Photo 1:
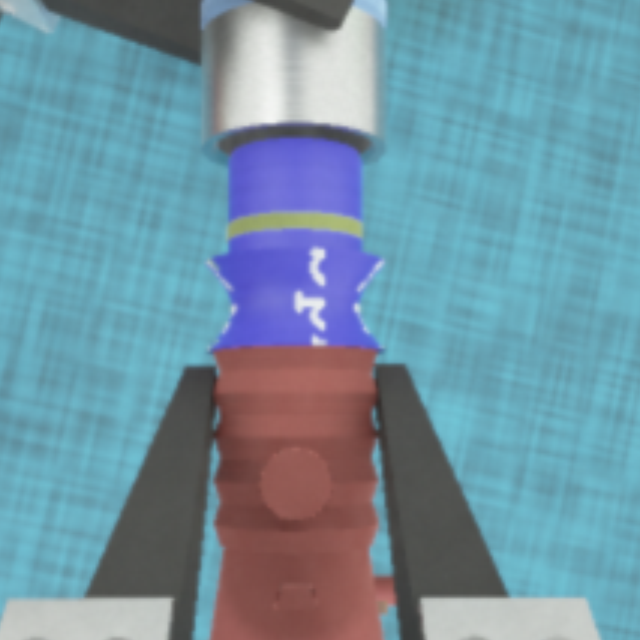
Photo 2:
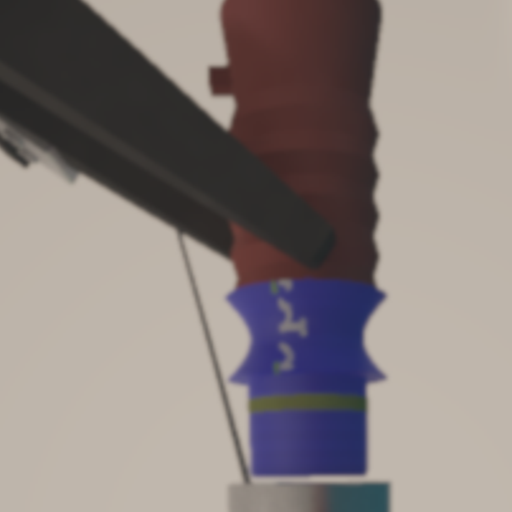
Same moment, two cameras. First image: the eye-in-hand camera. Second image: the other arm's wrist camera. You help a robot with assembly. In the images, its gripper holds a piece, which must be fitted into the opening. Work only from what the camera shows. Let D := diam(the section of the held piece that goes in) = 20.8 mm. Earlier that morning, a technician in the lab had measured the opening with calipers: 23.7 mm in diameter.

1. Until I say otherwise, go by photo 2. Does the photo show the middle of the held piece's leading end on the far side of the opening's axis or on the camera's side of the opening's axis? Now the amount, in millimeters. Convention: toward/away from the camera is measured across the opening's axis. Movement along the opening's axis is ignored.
0 mm
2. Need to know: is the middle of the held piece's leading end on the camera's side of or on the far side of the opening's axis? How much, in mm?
0 mm
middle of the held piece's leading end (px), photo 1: [294, 157]
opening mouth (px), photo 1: [294, 151]
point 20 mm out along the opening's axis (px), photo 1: [294, 279]
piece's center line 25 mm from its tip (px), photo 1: [295, 317]
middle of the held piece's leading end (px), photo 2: [309, 477]
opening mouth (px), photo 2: [309, 482]
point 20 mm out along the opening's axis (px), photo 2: [306, 365]
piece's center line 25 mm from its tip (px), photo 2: [306, 330]
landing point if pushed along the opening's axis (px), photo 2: [309, 482]
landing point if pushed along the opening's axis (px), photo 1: [294, 151]
